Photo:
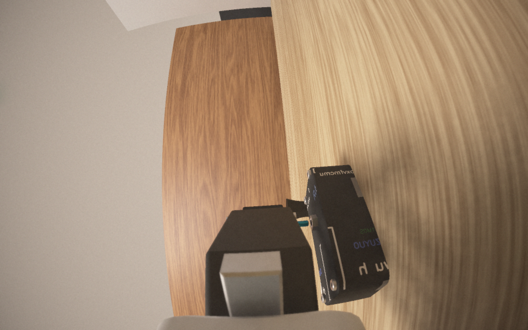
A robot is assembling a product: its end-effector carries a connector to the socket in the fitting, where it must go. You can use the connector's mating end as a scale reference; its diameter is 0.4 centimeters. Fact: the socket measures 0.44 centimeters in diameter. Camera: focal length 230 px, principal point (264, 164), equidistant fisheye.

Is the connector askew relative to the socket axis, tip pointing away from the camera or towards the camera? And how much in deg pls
Can't tell exactly from this view: somewhere between 7° towards and 33° away. A closer look or another angle would help.
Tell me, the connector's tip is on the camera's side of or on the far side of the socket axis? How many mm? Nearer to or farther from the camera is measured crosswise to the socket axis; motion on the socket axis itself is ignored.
Hard to tell from this view: probably between 2.0 mm to the camera's side and 13.0 mm to the far side. A closer look or another angle would help.
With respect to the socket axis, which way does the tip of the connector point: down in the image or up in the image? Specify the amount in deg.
Hard to tell from this view: probably between 12° up and 16° down. A closer look or another angle would help.
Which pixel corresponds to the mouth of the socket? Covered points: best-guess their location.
(311, 222)
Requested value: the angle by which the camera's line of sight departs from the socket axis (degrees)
80°
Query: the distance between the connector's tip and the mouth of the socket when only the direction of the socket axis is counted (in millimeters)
1.9 mm
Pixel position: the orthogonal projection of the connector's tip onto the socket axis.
(308, 223)
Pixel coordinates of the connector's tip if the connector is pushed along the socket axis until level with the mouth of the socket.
(311, 222)
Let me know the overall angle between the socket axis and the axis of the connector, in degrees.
0°
